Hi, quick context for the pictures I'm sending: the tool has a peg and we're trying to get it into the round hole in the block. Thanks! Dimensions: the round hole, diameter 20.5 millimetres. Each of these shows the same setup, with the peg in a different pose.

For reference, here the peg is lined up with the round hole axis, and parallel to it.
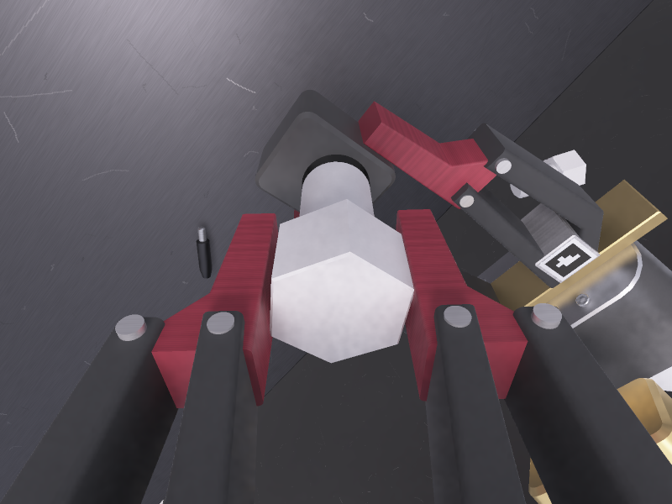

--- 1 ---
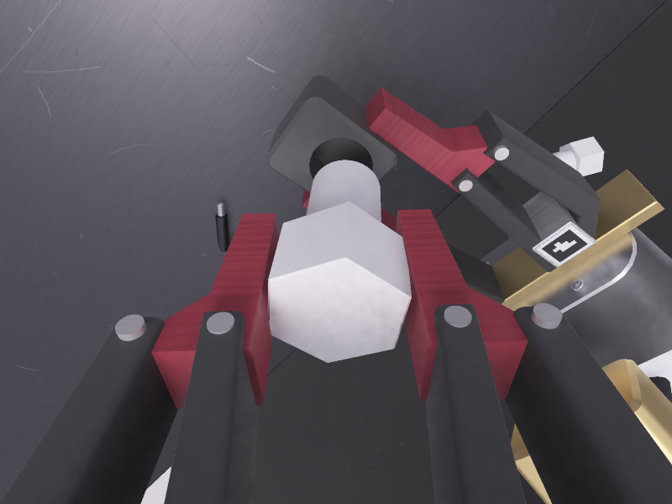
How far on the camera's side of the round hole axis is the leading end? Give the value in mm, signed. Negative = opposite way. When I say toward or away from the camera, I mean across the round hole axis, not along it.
1
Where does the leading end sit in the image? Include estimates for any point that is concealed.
(346, 187)

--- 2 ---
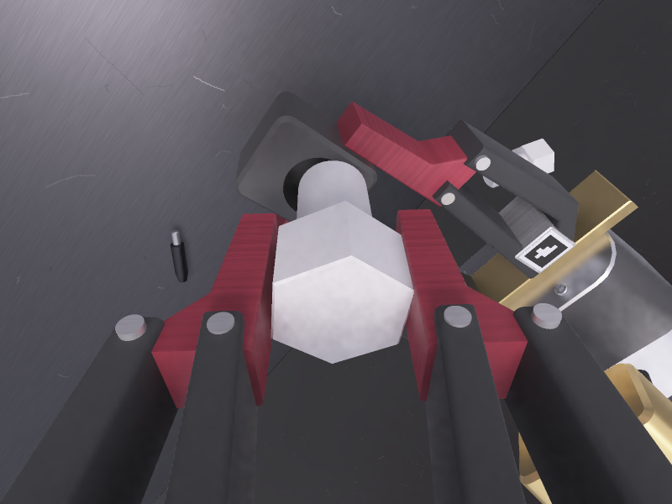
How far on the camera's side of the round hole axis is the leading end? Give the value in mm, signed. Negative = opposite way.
0
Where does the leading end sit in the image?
(332, 188)

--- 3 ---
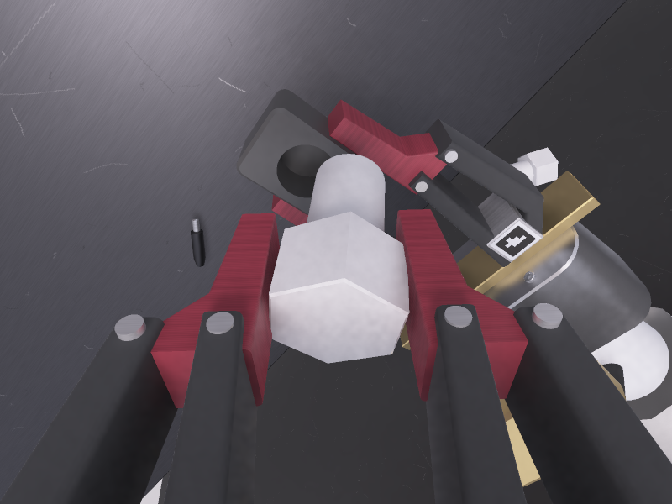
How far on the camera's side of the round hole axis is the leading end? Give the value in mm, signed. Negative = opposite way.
10
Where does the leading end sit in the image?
(350, 179)

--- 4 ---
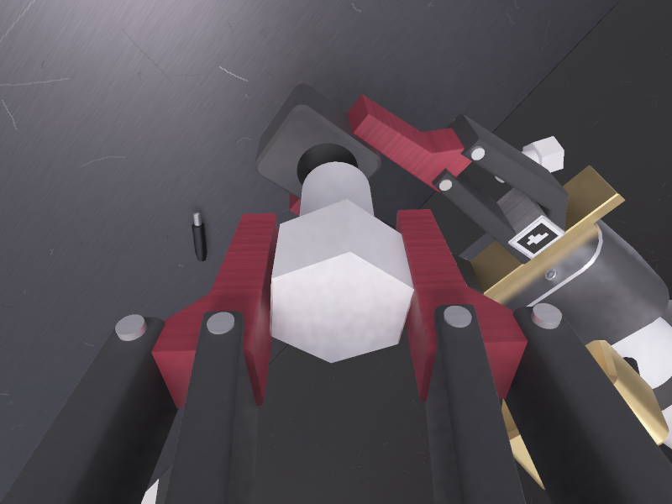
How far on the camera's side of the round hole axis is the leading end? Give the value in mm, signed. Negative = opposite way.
4
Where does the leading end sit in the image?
(336, 189)

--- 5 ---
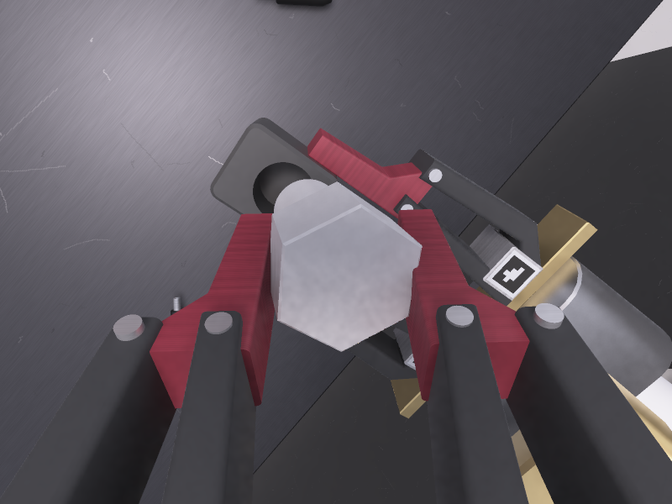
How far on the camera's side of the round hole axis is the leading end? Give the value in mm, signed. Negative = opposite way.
0
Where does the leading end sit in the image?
(306, 210)

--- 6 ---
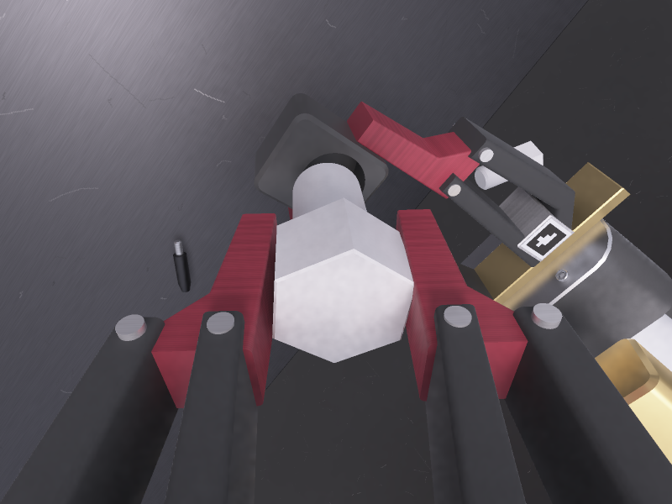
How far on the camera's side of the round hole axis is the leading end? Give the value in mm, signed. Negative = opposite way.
2
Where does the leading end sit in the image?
(326, 190)

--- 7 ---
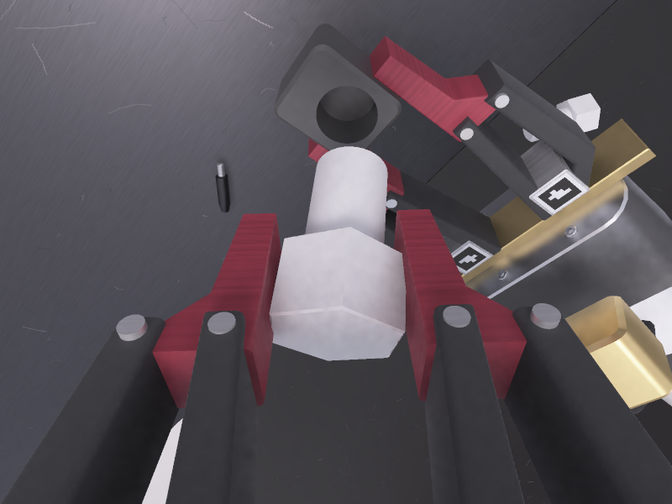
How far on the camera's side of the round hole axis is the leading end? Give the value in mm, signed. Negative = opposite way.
0
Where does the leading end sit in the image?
(352, 167)
